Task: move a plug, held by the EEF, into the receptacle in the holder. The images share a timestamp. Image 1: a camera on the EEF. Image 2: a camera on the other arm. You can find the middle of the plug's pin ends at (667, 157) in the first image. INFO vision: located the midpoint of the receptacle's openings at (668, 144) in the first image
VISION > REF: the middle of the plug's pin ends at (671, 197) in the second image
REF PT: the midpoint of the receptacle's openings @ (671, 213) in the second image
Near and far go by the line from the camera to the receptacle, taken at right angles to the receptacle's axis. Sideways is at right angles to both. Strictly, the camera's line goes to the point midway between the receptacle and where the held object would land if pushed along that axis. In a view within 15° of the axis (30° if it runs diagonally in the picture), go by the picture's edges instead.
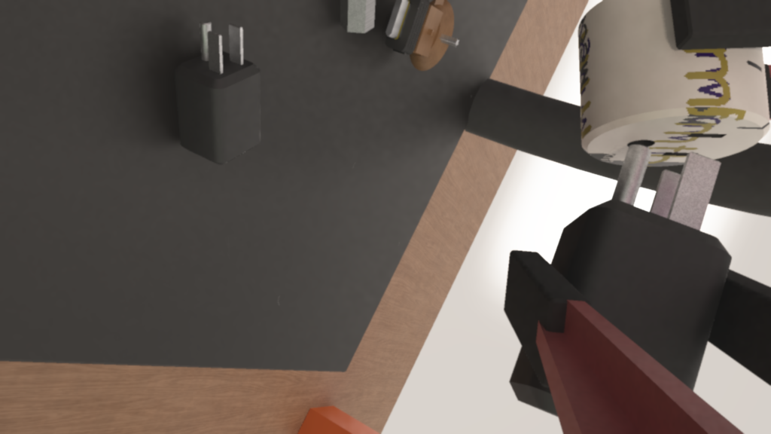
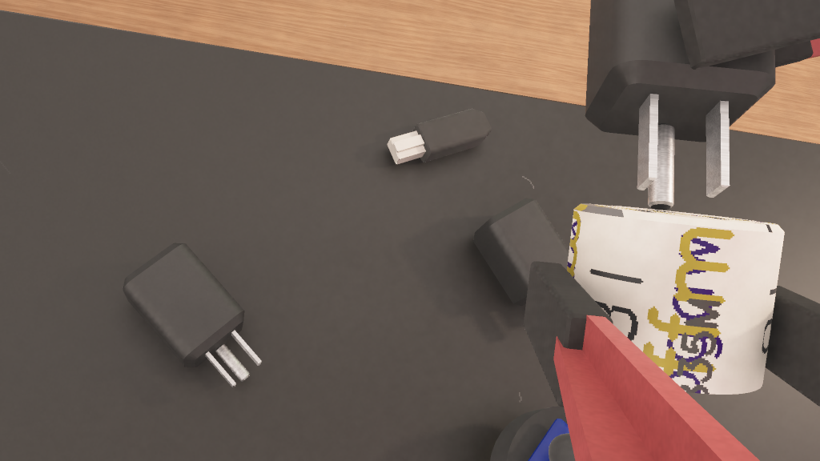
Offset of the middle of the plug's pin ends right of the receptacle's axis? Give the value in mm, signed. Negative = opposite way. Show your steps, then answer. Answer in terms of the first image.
Tip at (667, 157), receptacle at (668, 144)
Gap along the axis ≈ 2.8 mm
Pushed straight in, it lands at (666, 144)
Its miss has a component of 2.1 px left
Scale that way ≈ 5.1 px/mm
Offset = 2.1 / 5.1 = 0.4 mm
Answer: -0.4
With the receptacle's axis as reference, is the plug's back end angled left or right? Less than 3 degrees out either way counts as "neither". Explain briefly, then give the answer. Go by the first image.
Tip at (667, 157)
30 mm back along its center line: (624, 287)
If it were straight, that would be at (675, 298)
The difference has a component of 49.6 px left
At about 5.28 px/mm, that's 49.6 / 5.28 = 9.4 mm
Its back end leans asin(9.4 / 30) = 18° that way, so its tip points right
Answer: Left
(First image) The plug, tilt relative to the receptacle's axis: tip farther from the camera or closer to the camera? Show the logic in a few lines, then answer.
If it were straight, the plug would be seen about 74° from end-on
It's seen about 66° from end-on
Its back end leans 74 - 66 = 8° closer to the camera, so its tip points farther from the camera
Answer: Farther
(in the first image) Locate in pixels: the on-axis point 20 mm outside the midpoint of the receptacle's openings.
(674, 236)
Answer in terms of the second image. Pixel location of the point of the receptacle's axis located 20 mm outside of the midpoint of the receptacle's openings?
(685, 105)
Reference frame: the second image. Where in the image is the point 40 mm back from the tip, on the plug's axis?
(673, 11)
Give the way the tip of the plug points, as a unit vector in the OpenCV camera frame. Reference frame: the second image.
[-0.11, 0.96, -0.26]
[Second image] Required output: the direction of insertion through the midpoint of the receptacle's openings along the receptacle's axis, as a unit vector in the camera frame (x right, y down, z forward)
[-0.10, 0.99, 0.08]
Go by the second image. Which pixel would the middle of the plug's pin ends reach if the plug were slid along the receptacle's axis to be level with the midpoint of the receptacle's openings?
(669, 212)
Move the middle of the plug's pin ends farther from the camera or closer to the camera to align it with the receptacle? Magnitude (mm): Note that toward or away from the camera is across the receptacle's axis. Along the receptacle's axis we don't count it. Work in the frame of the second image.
Closer, 0.3 mm
